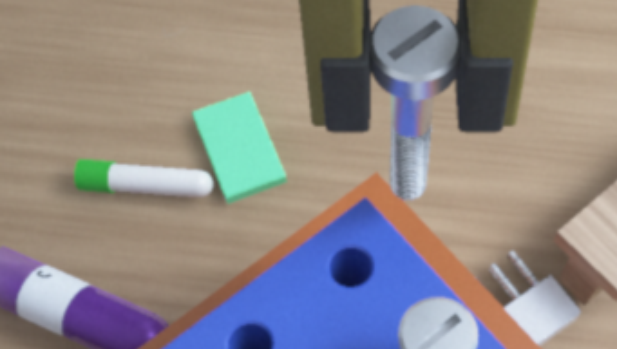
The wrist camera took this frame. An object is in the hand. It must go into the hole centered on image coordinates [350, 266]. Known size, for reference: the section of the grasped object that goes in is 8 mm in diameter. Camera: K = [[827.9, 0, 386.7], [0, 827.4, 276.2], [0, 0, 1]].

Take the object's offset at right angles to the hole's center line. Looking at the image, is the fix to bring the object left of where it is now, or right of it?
The fix is to bring it left.
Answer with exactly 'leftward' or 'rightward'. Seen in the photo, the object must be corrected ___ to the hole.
leftward
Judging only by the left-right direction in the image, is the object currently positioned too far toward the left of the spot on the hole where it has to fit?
No
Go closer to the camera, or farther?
Closer.
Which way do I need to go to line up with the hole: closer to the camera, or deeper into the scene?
Closer to the camera.
